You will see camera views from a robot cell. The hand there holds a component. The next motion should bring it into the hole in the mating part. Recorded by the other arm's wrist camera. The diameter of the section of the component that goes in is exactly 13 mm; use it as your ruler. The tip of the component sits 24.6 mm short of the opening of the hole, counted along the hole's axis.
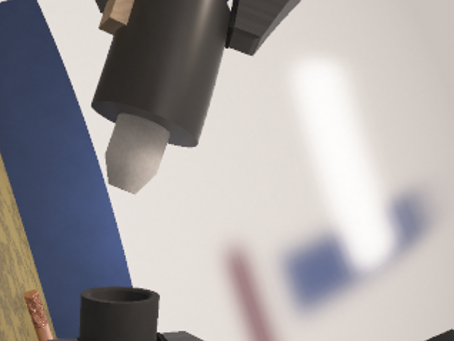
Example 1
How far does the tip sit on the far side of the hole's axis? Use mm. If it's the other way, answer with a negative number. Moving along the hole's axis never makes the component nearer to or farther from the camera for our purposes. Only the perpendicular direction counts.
0.0
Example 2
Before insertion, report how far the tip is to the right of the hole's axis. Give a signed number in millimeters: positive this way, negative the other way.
0.0
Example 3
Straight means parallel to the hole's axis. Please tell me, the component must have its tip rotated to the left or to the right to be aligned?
To the right.
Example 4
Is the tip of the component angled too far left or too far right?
Too far left
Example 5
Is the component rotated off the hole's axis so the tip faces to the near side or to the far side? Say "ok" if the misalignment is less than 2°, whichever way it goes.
far side
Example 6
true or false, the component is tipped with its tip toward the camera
false
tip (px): (121, 189)
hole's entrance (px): (120, 293)
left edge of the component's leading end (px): (108, 183)
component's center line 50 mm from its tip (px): (178, 8)
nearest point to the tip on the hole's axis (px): (121, 189)
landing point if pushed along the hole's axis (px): (120, 293)
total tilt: 22°
